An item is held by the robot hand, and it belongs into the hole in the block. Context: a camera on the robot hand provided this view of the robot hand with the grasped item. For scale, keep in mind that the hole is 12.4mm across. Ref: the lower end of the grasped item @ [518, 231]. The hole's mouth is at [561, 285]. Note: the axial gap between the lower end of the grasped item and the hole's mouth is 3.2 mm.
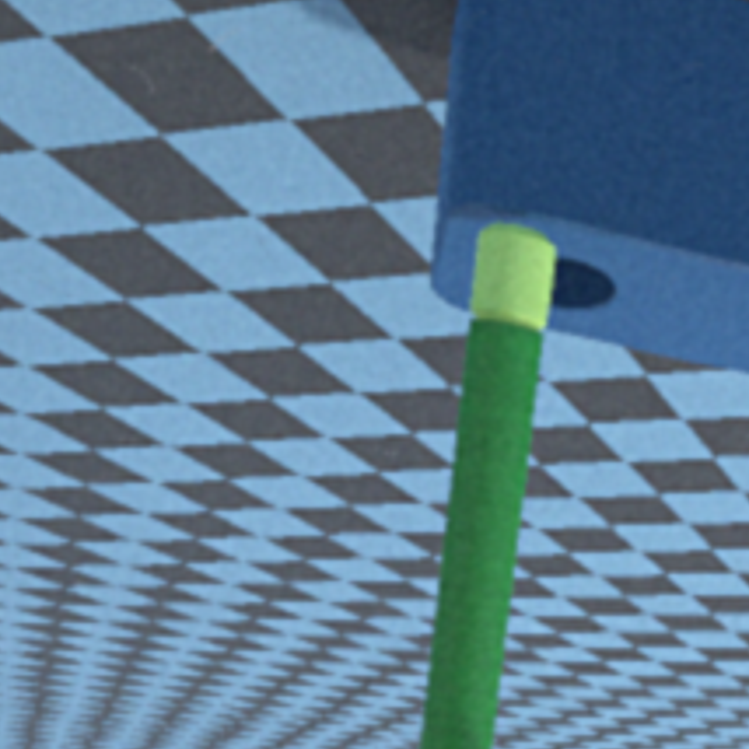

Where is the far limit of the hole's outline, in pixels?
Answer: [558, 309]

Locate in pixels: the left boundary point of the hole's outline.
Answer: [507, 276]

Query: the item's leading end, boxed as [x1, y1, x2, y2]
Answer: [489, 223, 546, 240]

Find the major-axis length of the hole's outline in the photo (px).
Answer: 109 px

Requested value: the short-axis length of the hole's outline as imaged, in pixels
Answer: 51 px

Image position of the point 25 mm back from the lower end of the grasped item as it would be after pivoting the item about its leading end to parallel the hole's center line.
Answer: [498, 462]

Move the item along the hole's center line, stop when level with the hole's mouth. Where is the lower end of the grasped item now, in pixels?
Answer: [520, 203]

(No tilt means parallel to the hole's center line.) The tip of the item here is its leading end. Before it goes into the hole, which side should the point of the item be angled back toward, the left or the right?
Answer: It should be angled back toward the left.

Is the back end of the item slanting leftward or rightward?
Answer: It slants leftward.

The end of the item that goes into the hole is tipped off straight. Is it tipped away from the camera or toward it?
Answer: toward

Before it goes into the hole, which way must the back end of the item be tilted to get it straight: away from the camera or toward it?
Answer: The back end must be tilted 16° toward the camera.

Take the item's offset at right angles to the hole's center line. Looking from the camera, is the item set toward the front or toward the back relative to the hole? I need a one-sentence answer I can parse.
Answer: It is set toward the front.

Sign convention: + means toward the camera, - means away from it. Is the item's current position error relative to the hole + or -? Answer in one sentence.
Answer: The error is +.
